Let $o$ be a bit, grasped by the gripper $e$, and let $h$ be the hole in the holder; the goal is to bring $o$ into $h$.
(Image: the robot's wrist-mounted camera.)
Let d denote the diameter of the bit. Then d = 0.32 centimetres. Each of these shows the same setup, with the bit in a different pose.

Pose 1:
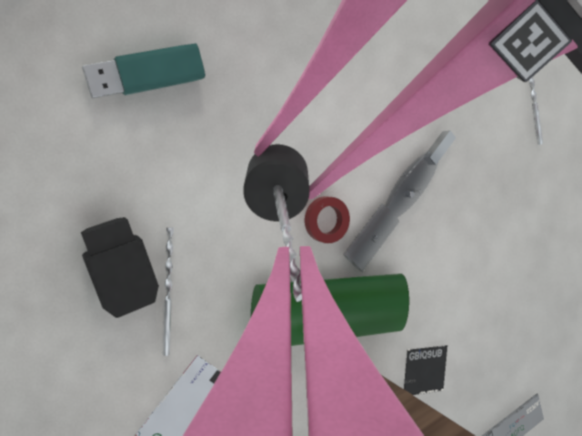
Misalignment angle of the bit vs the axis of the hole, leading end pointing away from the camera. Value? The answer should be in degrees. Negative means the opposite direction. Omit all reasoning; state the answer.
-7
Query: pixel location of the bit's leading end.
(277, 188)
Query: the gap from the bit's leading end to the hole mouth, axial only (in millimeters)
1.1

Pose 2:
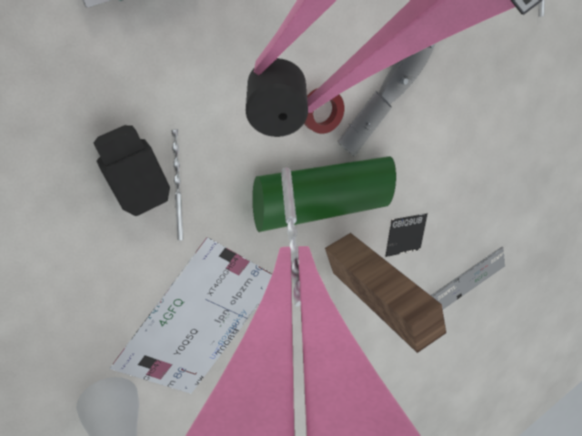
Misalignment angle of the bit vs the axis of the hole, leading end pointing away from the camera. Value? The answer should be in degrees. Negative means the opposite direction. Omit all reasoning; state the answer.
3
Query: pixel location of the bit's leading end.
(285, 170)
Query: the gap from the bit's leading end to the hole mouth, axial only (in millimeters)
27.7

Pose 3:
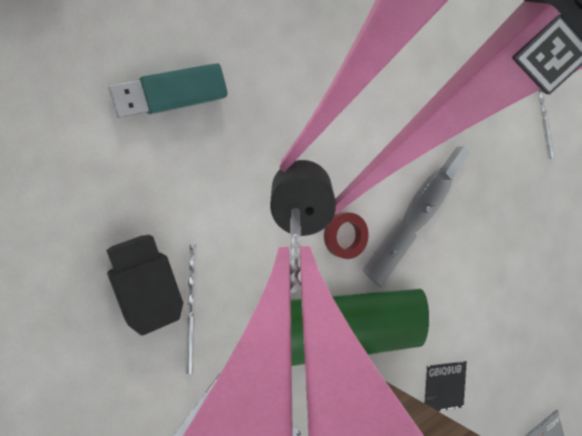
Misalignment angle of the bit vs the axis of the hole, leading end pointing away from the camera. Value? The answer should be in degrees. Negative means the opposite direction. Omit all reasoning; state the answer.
2
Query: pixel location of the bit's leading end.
(295, 211)
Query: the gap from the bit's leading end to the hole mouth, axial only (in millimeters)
0.4
